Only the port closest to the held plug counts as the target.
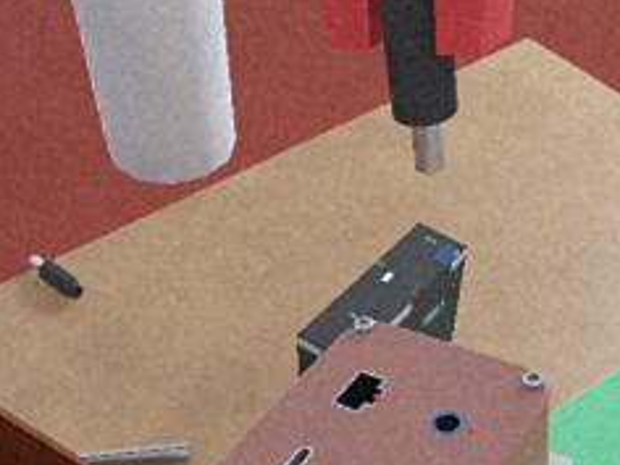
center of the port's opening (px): [447, 423]
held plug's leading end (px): [430, 169]
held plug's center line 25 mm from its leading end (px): [417, 24]
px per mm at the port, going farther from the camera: 3.1
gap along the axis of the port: 63 mm
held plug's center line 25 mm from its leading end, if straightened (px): [417, 24]
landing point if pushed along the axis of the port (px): [453, 416]

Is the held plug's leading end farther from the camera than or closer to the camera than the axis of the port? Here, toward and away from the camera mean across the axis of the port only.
farther

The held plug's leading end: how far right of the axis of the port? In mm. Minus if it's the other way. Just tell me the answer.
2
